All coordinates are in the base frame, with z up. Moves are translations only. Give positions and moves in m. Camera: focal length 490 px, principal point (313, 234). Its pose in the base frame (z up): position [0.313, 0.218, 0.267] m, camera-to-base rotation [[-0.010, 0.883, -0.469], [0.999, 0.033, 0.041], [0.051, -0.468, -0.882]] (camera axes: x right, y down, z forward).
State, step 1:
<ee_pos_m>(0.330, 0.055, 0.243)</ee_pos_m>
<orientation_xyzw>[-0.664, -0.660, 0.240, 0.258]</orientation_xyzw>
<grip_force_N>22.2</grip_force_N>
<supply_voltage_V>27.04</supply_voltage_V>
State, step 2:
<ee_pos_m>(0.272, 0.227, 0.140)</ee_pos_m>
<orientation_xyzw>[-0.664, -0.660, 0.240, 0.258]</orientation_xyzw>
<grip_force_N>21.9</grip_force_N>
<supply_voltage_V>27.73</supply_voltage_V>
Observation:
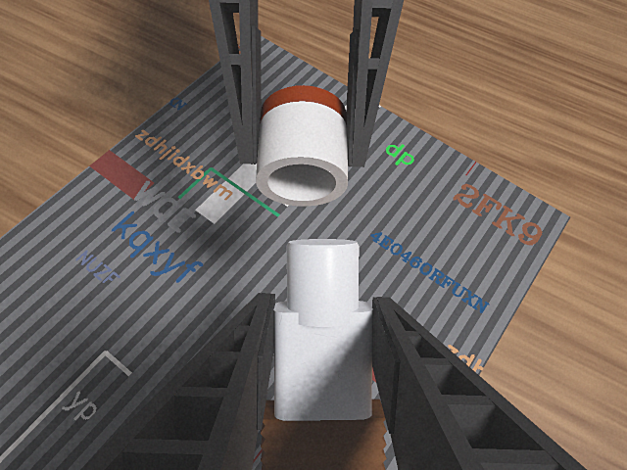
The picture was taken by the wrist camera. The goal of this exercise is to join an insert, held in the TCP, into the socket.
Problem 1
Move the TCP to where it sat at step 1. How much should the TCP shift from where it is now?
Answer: (0.058, -0.172, 0.103)

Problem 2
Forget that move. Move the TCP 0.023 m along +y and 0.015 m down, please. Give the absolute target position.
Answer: (0.272, 0.250, 0.125)

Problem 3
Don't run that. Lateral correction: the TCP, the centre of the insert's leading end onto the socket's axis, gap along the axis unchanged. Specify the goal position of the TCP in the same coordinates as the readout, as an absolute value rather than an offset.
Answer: (0.272, 0.221, 0.139)
